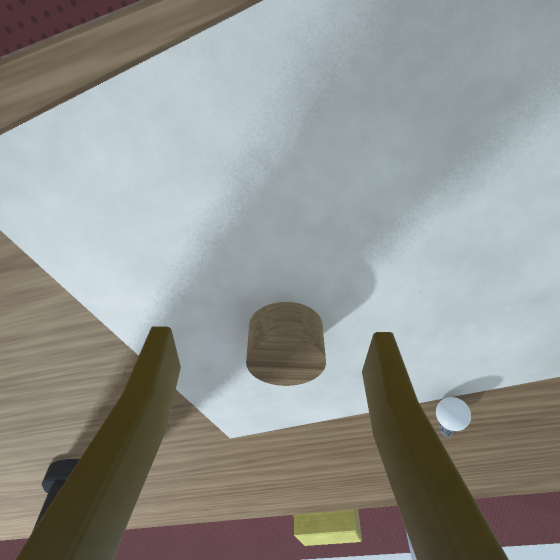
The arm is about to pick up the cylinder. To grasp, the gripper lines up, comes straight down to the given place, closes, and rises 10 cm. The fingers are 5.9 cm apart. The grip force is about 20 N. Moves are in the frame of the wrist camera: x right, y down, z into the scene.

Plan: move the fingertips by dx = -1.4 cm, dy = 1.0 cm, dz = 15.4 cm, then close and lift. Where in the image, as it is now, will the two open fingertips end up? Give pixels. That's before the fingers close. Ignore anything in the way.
[215, 324] and [298, 326]

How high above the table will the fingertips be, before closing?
1.0 cm

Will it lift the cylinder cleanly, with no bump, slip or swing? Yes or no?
No

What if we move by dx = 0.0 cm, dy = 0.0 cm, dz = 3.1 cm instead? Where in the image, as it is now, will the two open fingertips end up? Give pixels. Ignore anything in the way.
[197, 335] and [349, 338]

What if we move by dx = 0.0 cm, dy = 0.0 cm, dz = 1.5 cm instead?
[187, 341] and [357, 345]

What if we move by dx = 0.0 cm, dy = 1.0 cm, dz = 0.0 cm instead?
[176, 380] and [367, 384]

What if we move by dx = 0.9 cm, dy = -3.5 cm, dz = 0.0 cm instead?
[204, 234] and [395, 239]
